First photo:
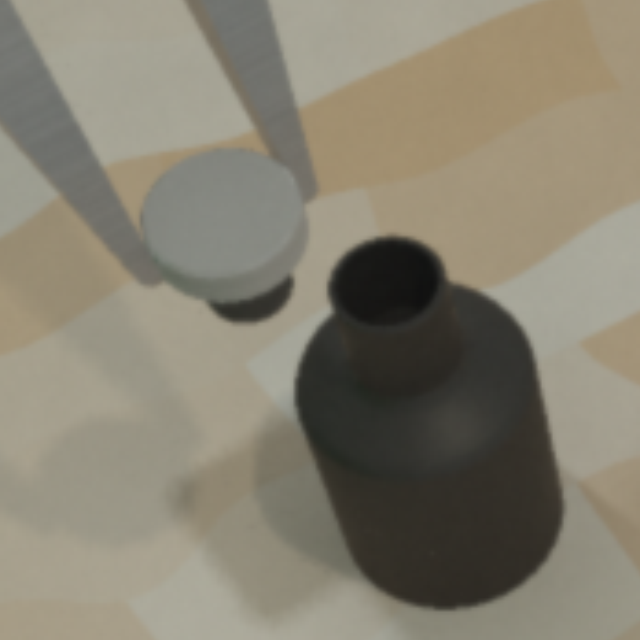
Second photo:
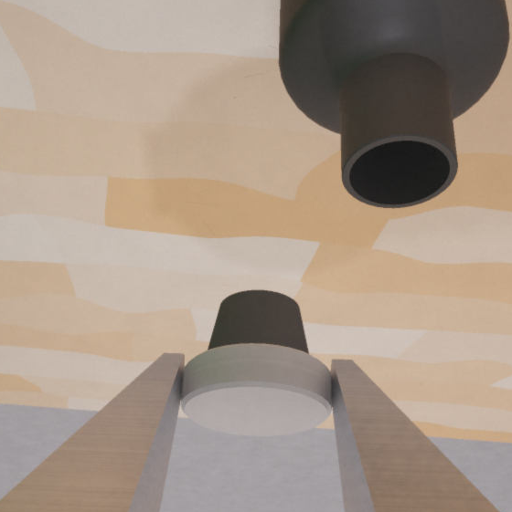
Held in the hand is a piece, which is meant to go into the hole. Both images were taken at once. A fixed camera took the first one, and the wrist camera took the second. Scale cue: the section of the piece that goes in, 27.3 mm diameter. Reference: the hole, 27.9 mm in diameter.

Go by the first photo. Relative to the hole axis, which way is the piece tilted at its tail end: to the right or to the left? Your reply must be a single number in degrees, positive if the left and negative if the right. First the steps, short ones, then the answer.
Leading end at [249, 287]
20 mm back along its center line: [230, 236]
If it were straight, that would be at [230, 236]
The difference has a component of 0.0 px to the left
At about 4.23 px/mm, that's 0.0 / 4.23 = 0.0 mm
Its tail end leans asin(0.0 / 20) = 0° that way
=> 0
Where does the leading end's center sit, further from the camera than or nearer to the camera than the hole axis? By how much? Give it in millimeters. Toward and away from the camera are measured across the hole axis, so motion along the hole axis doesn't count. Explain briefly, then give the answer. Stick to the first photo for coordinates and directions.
The first photo: leading end at [249, 287], hole at [387, 283]
The second photo: leading end at [259, 309], hole at [399, 174]
Let g be the gap along the axis, d the offset away from the first photo's camera, and s the offset to the right in the first photo
s ≈ -33.7 mm
In the first photo it looks 7.4 mm out along the axis: 0.62 g + 0.78 d + 0.03 s = 7.4
In the second photo it looks 31.5 mm out along the axis: 0.78 g - 0.55 d + 0.3 s = 31.5
Solving: g = 39.1 mm, d = -20.3 mm
=> 20.3 mm nearer
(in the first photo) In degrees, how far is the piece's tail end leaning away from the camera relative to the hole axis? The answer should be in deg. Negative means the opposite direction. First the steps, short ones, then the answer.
If it were straight, the piece would be seen about 39° from end-on
It's seen about 39° from end-on
Its tail end leans 39 - 39 = 0°
=> 0
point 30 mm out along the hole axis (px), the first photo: [366, 210]
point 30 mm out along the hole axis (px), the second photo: [405, 265]
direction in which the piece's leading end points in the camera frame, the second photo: [0.03, -0.90, 0.44]
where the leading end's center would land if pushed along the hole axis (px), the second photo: [263, 193]
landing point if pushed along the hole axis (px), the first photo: [284, 380]
